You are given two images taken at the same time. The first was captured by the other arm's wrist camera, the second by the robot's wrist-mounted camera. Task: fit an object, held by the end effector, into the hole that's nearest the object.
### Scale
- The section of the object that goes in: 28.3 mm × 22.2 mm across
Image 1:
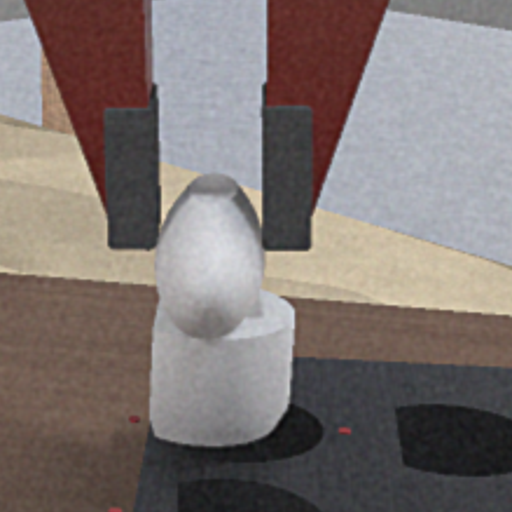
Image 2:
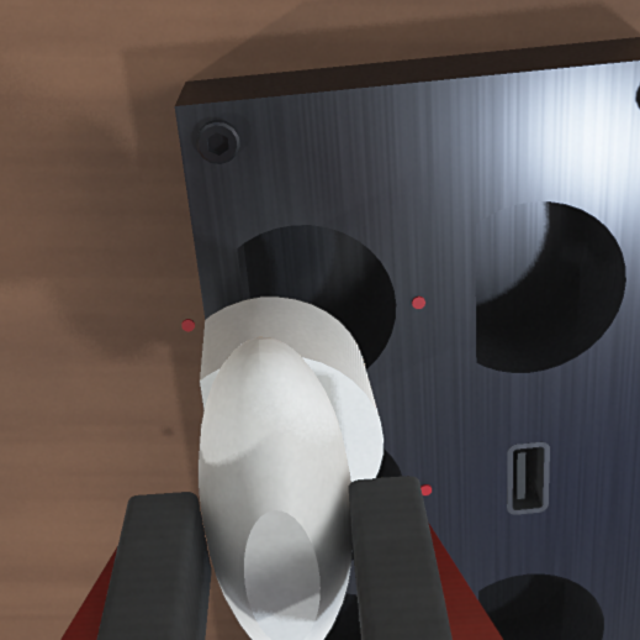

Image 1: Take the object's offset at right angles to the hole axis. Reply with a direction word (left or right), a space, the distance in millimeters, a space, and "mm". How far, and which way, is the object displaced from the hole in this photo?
left 6 mm
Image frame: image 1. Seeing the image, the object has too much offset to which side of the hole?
The left
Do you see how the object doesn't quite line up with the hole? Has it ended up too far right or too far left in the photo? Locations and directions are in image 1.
It's ended up too far left.
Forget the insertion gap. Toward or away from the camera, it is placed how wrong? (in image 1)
Too much toward the camera
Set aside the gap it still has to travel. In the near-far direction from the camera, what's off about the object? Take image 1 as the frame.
It's too near the camera.
